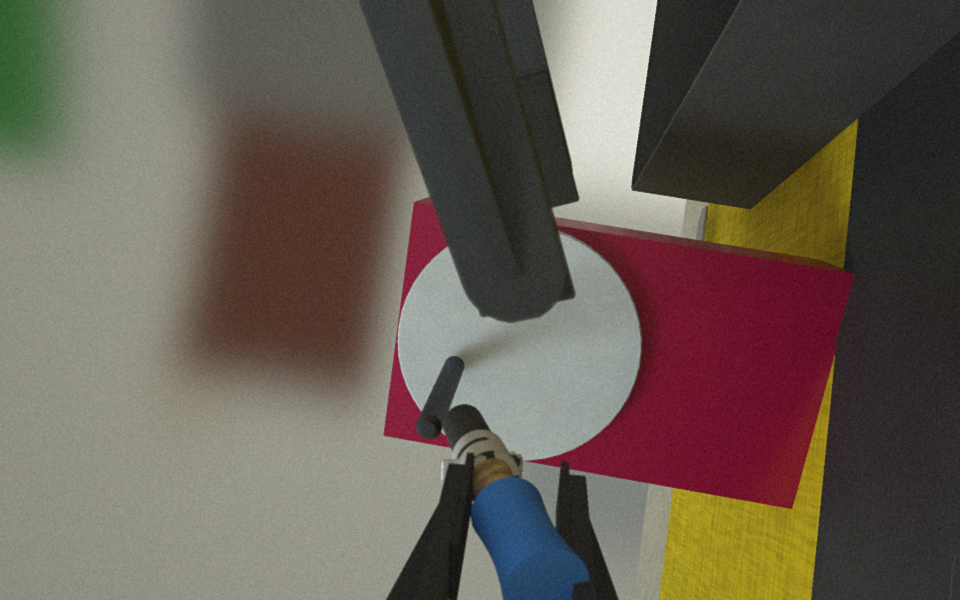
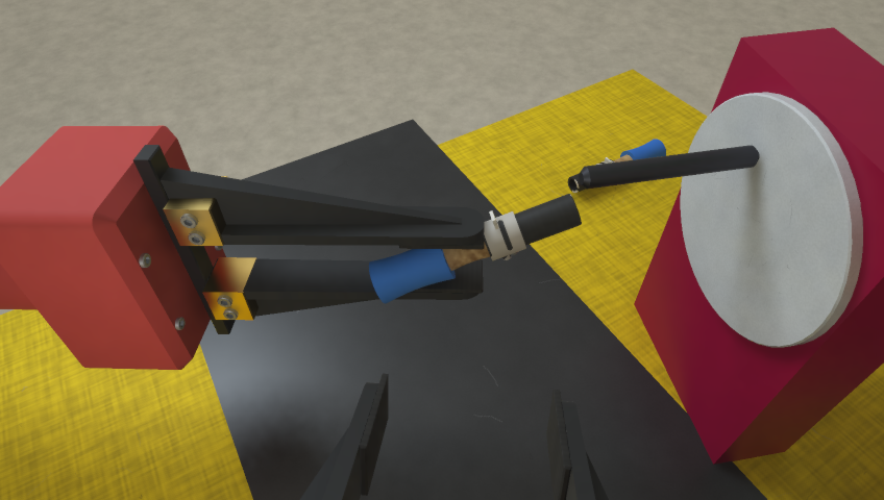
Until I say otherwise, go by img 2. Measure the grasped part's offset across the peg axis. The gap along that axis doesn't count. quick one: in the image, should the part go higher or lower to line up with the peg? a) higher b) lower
a
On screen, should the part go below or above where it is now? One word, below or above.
above
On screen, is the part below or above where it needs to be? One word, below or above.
below
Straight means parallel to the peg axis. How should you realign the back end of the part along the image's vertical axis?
Tilt it up
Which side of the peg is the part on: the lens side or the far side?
the far side
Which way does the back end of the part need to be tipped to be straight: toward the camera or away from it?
The back end needs to be tipped toward the camera.
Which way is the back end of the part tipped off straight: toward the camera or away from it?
The back end is tipped away from the camera.
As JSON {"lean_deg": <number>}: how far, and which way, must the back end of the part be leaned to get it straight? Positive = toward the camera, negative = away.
{"lean_deg": 12.5}
